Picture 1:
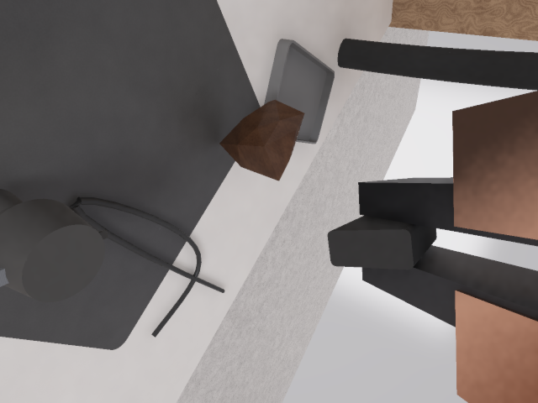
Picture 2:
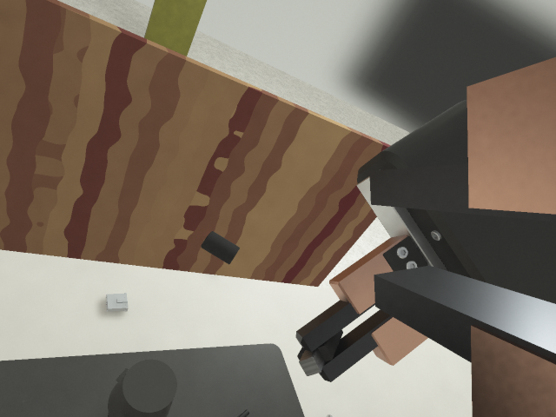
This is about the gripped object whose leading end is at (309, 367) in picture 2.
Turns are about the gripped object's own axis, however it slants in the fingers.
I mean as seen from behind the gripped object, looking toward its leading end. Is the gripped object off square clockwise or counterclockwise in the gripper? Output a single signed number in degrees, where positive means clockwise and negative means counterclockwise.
-4
